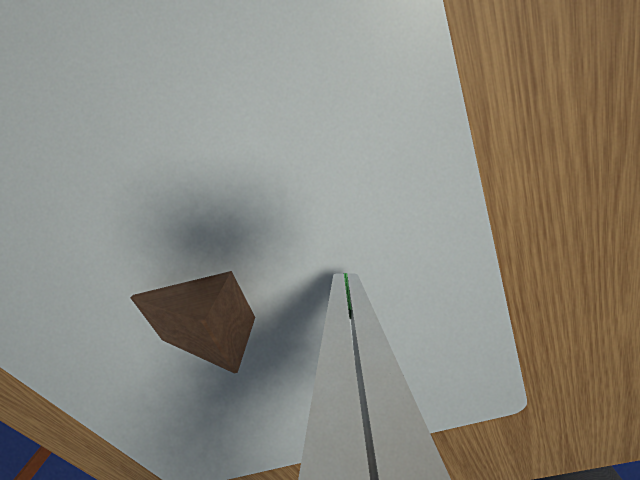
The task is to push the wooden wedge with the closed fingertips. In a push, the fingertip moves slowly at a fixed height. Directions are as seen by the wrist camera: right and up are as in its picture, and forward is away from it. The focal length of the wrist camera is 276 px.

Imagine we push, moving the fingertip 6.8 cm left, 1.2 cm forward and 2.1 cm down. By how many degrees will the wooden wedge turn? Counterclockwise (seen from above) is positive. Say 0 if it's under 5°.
0

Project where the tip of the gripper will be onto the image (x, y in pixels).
(225, 310)

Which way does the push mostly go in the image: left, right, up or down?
left

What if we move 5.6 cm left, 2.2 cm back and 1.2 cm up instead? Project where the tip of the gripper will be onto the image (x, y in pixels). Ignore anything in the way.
(227, 257)
